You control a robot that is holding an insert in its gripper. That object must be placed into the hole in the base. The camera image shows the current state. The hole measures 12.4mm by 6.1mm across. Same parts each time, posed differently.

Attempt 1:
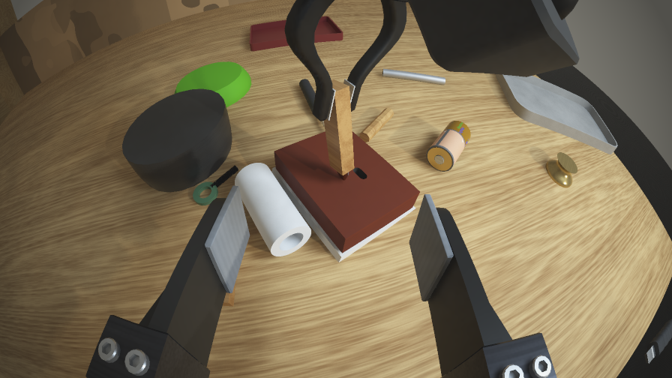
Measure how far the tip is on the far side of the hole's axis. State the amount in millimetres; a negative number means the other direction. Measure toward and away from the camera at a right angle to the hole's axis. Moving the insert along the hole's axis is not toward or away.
-8.8
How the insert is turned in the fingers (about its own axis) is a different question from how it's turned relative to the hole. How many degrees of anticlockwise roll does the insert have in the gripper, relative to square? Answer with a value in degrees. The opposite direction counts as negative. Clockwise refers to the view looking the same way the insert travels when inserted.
-1
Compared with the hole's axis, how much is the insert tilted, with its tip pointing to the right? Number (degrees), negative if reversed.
10
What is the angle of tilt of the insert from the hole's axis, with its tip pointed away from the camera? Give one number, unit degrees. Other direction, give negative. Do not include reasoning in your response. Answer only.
0
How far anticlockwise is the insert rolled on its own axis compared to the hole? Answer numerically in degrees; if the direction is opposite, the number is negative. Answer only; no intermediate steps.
3
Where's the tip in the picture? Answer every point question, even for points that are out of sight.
(343, 178)
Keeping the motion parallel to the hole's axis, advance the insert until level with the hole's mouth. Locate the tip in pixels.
(343, 179)
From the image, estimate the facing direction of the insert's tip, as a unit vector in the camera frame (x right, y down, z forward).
[0.09, 0.68, 0.73]

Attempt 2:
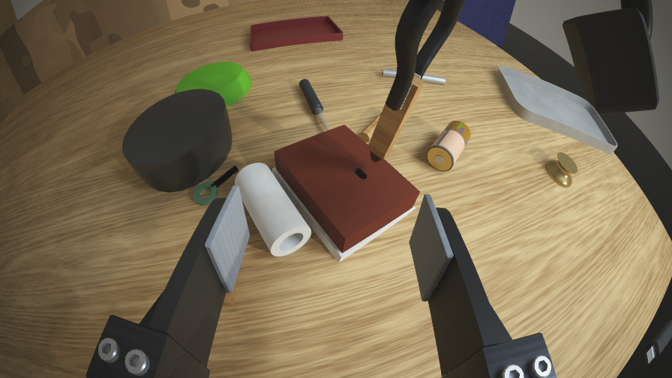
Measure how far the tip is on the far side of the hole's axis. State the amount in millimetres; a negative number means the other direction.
6.8
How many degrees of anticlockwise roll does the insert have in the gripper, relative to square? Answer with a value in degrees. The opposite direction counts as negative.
0
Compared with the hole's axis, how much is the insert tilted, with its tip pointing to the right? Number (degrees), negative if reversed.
-7
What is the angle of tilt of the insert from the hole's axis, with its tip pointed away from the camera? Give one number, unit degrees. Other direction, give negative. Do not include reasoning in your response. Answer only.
4
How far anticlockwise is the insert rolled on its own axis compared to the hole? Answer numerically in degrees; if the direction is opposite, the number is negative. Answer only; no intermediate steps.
17
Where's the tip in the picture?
(373, 160)
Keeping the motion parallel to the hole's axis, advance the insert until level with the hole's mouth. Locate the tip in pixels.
(371, 169)
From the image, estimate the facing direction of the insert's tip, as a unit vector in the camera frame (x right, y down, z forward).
[-0.19, 0.56, 0.81]

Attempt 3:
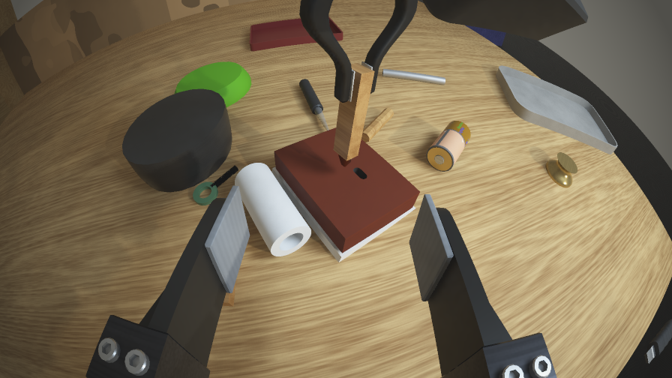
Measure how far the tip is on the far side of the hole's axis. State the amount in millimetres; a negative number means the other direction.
-3.4
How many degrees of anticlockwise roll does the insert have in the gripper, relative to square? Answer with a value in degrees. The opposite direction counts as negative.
4
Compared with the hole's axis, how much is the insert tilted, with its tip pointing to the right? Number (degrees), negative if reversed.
-1
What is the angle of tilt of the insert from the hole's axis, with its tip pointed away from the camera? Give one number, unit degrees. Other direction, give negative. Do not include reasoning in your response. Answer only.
-3
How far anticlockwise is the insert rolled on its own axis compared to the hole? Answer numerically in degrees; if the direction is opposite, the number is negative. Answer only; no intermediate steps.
4
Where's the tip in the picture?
(343, 165)
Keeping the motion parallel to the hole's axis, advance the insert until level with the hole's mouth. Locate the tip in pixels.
(342, 173)
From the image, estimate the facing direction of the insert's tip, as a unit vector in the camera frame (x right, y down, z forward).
[-0.10, 0.69, 0.72]

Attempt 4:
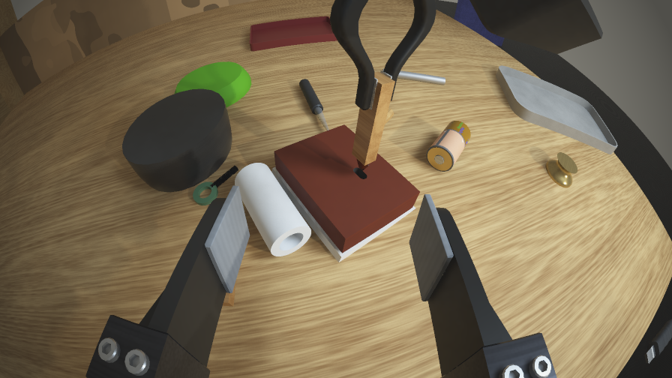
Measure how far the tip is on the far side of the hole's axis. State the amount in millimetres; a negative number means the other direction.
0.0
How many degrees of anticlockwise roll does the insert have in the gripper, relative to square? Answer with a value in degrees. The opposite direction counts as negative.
0
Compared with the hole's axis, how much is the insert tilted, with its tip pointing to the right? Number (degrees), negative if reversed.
0
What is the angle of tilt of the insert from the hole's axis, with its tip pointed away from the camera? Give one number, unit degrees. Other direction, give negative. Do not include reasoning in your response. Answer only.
0
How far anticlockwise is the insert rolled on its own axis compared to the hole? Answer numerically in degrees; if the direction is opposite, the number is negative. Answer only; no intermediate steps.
0
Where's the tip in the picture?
(361, 168)
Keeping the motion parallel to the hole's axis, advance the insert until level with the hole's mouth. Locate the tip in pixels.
(360, 173)
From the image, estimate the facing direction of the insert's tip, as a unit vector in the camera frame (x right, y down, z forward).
[-0.09, 0.65, 0.76]

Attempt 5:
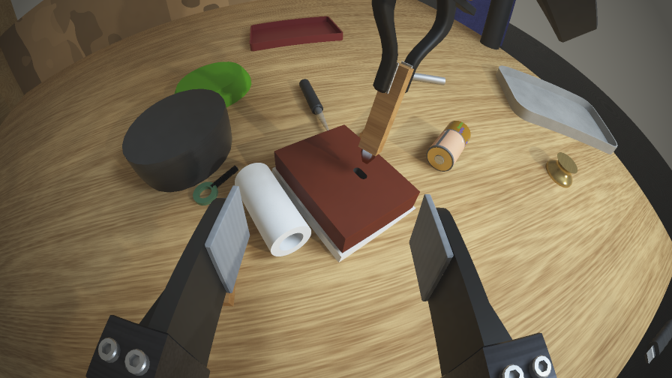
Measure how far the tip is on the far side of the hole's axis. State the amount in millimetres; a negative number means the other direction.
-0.4
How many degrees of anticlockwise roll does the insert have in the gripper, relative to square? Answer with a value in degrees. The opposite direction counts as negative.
18
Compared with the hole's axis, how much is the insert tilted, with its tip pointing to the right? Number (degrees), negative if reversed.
-7
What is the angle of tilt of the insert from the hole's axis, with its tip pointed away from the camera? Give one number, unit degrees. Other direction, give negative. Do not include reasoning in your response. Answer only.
-12
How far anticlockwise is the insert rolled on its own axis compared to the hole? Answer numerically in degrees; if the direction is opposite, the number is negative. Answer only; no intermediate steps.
18
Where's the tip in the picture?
(364, 162)
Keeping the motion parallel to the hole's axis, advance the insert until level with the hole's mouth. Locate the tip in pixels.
(362, 174)
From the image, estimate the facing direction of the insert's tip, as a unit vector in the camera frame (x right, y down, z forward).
[-0.25, 0.76, 0.60]

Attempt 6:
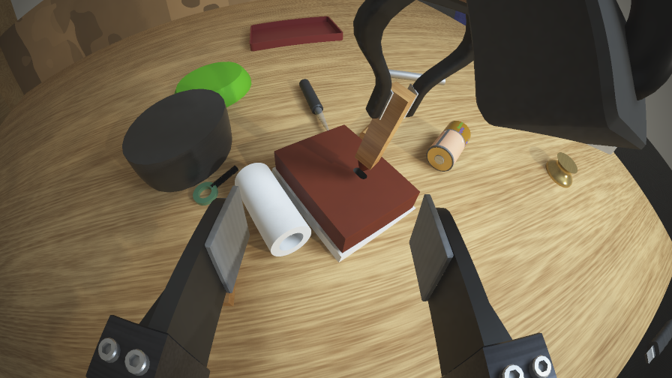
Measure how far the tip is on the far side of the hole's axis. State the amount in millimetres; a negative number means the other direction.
-1.9
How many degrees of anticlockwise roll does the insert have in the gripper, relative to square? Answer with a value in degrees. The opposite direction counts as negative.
32
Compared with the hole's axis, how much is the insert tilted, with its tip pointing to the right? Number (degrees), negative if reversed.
-10
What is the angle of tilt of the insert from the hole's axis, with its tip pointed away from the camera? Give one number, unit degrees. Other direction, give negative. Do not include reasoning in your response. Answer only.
7
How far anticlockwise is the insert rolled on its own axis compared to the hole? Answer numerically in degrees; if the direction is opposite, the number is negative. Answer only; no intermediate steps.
15
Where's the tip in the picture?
(361, 168)
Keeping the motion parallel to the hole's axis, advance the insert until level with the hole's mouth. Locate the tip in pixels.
(360, 175)
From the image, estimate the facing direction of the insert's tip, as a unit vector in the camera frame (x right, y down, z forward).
[-0.22, 0.51, 0.83]

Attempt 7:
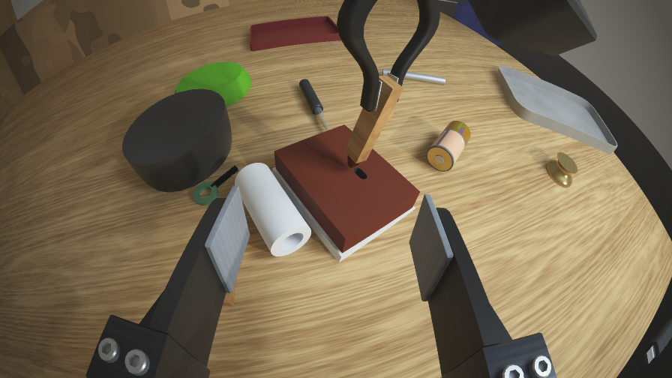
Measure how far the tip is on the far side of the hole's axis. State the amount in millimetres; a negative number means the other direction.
2.3
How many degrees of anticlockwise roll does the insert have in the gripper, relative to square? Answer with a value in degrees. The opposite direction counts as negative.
-1
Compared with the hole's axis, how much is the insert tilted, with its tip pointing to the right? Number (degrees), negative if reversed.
-12
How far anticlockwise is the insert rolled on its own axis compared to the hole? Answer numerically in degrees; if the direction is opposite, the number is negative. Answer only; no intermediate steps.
0
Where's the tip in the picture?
(350, 166)
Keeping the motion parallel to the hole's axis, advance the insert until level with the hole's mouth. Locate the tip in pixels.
(349, 168)
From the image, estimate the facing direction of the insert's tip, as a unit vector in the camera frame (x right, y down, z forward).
[-0.29, 0.62, 0.73]

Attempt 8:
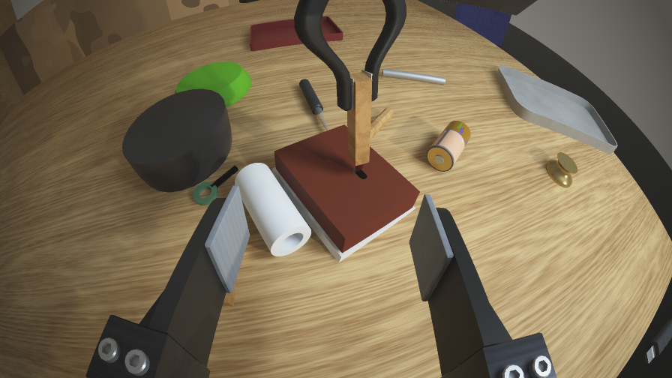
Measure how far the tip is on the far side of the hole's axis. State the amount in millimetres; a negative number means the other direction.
0.6
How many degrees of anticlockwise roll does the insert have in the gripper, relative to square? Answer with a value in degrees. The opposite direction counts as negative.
-16
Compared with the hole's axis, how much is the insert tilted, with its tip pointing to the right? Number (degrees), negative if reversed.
8
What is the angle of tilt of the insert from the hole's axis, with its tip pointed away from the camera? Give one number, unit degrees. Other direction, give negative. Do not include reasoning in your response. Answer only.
-2
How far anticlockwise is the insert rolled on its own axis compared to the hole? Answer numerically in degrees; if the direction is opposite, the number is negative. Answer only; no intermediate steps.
-16
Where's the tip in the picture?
(358, 170)
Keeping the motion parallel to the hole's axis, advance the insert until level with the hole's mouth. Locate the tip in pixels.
(357, 172)
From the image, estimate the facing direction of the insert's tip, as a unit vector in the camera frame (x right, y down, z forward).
[0.04, 0.70, 0.71]
